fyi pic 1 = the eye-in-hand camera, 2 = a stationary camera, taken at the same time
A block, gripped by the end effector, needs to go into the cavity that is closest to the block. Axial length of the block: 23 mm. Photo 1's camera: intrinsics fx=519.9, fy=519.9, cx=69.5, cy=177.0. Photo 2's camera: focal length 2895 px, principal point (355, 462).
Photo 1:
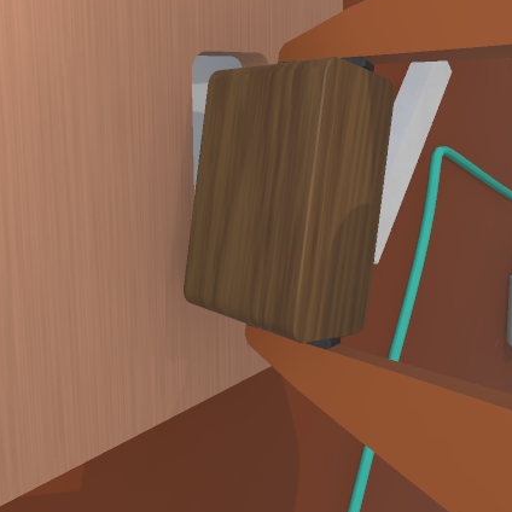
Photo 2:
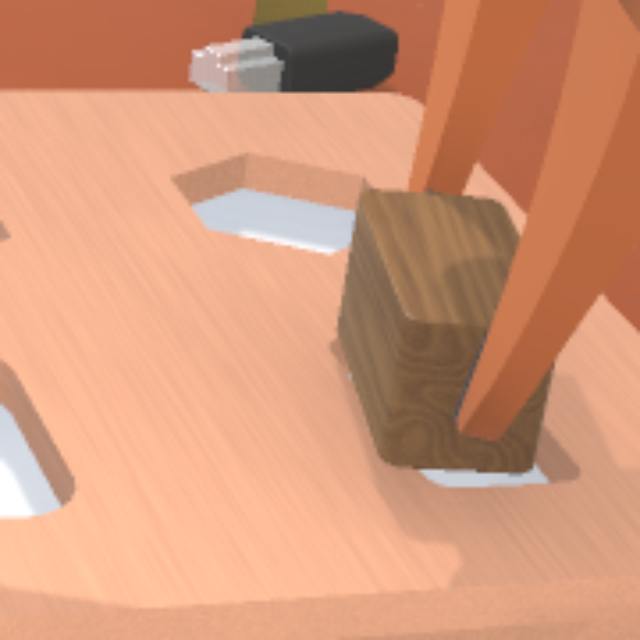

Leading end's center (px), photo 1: (233, 190)
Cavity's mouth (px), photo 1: (234, 165)
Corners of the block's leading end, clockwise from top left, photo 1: (209, 67), (279, 89), (254, 298), (180, 304)
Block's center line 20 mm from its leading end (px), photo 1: (330, 201)
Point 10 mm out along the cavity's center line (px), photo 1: (276, 168)
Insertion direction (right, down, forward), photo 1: [-0.57, -0.08, 0.82]
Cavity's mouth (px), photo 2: (451, 407)
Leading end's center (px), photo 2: (431, 397)
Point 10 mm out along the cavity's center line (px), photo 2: (462, 348)
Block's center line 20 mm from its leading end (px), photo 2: (453, 275)
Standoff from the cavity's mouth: 4.2 mm
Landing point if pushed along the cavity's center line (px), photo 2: (426, 422)
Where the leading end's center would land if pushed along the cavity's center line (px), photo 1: (216, 188)

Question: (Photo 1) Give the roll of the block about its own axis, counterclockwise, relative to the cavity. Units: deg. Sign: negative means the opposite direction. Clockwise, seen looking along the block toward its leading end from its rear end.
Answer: -12

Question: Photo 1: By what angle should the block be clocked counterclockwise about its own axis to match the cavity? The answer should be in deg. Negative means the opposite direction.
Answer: 12

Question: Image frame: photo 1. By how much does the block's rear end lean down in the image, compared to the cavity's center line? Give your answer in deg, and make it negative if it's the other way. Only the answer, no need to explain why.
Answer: 0

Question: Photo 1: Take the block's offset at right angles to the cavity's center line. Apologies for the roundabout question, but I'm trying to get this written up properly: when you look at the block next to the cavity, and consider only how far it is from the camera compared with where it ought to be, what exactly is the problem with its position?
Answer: It's too close to the camera

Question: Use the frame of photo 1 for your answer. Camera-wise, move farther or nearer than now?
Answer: Farther

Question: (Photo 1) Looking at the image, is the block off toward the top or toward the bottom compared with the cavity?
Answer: It's off toward the bottom of the image.

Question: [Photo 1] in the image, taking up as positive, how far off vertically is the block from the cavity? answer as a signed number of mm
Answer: -5.2 mm

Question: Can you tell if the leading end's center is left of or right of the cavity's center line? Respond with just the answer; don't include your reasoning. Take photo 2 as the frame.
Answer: Left

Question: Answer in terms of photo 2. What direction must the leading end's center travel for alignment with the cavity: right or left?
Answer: Right
